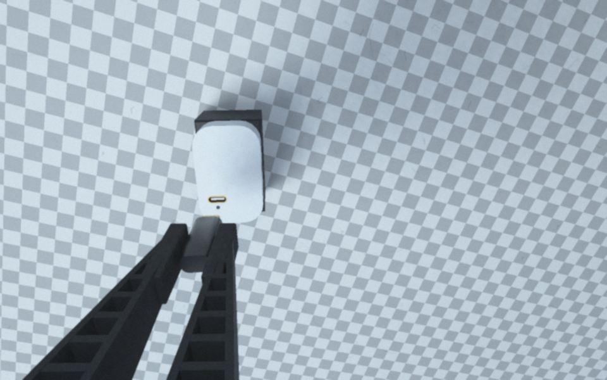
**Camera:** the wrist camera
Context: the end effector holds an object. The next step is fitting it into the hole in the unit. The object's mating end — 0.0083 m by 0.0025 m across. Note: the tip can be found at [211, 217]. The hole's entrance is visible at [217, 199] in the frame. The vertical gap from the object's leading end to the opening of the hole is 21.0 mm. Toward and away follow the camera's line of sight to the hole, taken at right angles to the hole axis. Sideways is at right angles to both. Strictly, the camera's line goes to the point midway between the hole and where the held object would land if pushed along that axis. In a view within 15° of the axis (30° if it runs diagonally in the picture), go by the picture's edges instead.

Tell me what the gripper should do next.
It's lined up and straight, so slide it straight in.
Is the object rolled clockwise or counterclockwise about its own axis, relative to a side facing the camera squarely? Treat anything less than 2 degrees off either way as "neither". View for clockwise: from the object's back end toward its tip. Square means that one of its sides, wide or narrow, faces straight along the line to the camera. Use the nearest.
Counterclockwise
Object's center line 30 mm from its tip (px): [199, 251]
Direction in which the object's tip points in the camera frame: [-0.08, -0.37, 0.93]
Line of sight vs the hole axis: 24 degrees
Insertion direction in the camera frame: [-0.08, -0.37, 0.92]
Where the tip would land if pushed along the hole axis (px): [217, 199]
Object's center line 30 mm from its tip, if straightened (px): [199, 251]
